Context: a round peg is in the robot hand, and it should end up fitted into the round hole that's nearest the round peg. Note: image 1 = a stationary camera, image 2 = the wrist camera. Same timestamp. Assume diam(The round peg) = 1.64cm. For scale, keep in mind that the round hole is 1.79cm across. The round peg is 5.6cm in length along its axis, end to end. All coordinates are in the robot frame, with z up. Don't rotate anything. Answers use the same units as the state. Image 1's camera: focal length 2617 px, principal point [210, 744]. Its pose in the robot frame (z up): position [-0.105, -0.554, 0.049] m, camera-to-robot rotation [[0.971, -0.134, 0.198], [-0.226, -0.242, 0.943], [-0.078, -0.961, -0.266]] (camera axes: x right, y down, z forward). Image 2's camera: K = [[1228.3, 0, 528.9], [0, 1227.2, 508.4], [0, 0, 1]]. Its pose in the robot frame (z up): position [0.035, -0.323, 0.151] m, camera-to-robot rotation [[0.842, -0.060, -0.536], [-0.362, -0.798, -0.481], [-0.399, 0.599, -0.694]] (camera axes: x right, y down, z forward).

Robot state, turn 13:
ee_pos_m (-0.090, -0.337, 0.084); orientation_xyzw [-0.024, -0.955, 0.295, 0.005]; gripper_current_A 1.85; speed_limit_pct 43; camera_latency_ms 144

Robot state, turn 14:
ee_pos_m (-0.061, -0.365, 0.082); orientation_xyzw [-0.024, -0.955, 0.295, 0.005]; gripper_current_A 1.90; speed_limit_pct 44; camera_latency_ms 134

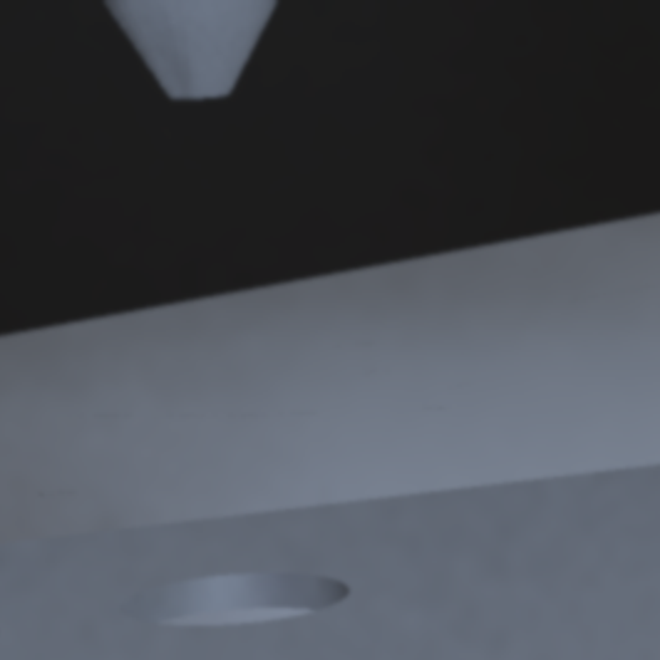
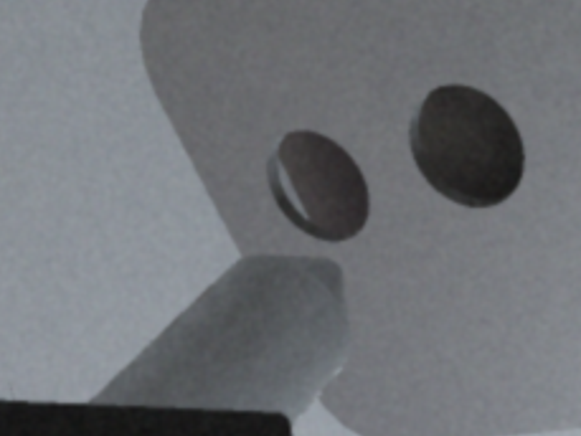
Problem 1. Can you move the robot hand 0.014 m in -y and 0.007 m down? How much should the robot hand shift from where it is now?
(0.000, -0.014, -0.007)

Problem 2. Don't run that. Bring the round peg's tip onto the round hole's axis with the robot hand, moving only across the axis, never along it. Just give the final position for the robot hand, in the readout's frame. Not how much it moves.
(-0.061, -0.365, 0.082)

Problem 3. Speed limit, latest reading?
44%

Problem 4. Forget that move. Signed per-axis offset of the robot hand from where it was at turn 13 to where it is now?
(0.029, -0.028, -0.002)
